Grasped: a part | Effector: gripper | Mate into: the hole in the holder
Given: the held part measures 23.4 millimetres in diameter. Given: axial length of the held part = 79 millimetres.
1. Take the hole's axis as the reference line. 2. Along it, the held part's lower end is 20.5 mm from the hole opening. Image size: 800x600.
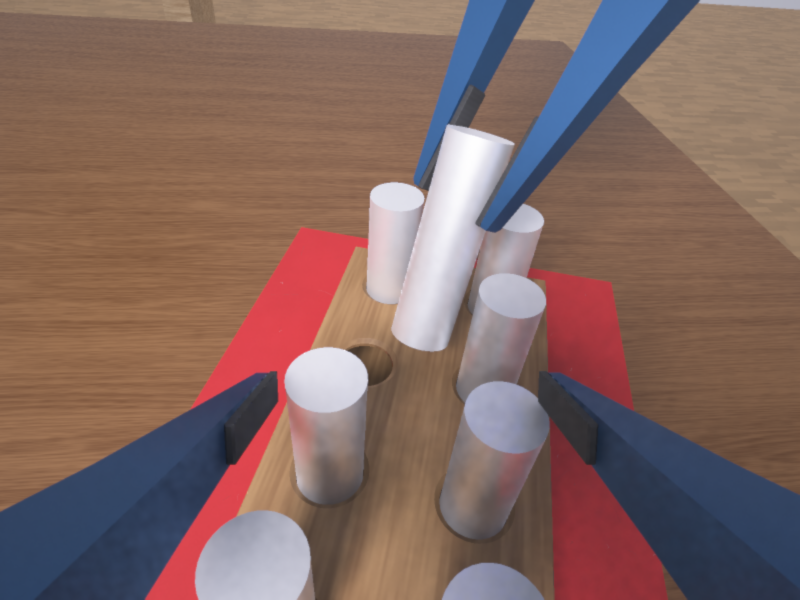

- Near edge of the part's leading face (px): (421,350)
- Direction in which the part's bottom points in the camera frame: [-0.24, 0.88, 0.42]
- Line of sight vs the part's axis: 62.0°
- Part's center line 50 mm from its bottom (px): (456,215)
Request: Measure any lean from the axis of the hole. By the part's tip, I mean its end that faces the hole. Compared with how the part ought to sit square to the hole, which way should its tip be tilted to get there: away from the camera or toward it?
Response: Away from the camera
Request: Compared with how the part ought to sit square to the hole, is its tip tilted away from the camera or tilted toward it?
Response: Toward it
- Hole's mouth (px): (365,361)
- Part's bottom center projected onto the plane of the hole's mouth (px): (415,368)
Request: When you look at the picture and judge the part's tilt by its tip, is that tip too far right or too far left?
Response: The tip is too far left.
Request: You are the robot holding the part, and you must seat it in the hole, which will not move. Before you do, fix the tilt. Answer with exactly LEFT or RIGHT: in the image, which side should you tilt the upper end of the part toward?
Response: LEFT
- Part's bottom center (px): (420,334)
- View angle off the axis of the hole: 40.5°
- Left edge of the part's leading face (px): (391,328)
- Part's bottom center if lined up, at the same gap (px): (366,327)
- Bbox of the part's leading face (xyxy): [391, 319, 448, 351]
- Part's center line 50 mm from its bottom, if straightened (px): (435,230)
